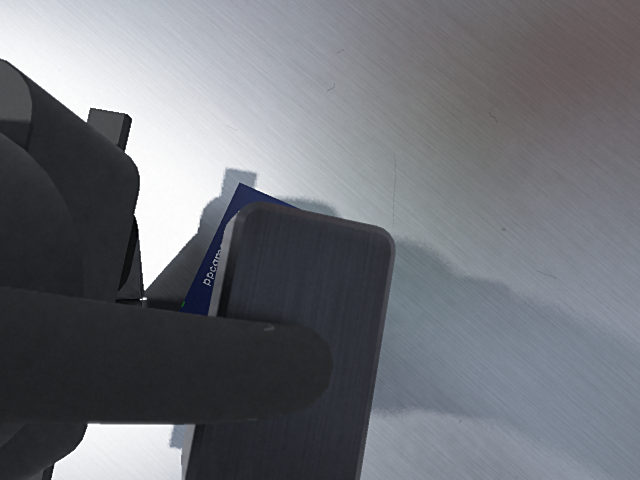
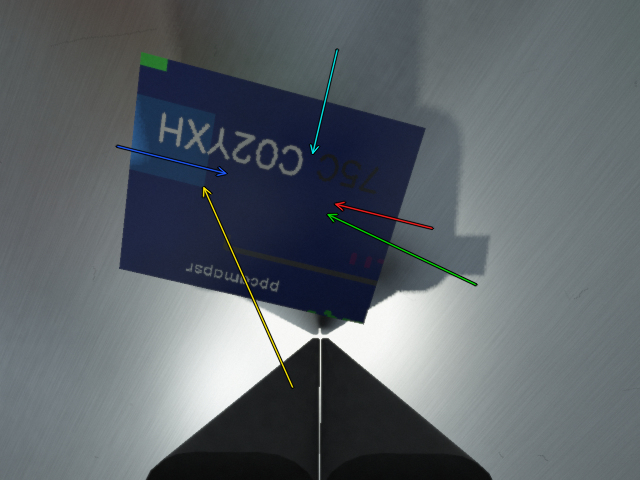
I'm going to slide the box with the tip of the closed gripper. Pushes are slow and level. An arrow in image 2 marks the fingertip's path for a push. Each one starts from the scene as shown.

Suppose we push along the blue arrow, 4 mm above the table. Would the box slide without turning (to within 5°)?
Yes

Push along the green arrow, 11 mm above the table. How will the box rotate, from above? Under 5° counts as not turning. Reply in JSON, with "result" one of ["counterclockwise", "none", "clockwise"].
{"result": "none"}

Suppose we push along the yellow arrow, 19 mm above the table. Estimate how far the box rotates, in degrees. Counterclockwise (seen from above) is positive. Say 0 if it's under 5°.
-29
